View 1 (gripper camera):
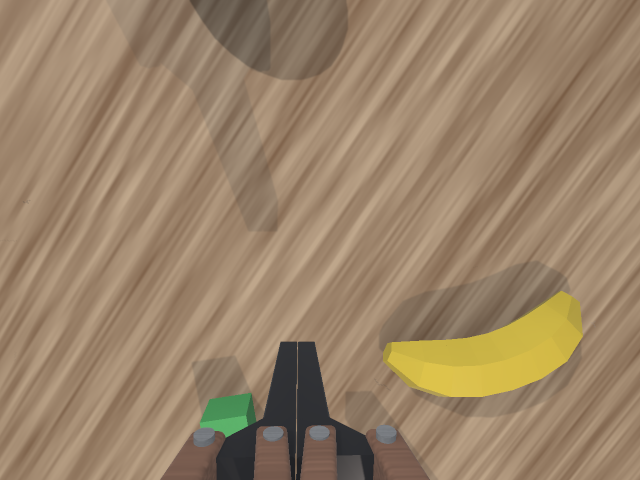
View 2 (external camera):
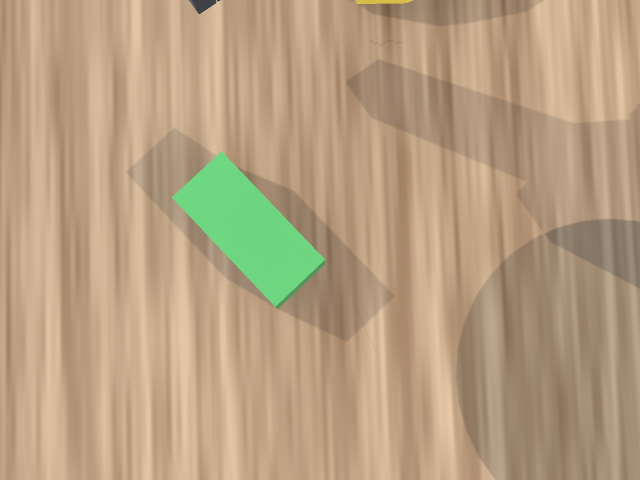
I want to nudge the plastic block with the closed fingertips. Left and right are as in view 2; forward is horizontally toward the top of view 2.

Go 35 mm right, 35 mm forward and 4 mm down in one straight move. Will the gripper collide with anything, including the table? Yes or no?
No
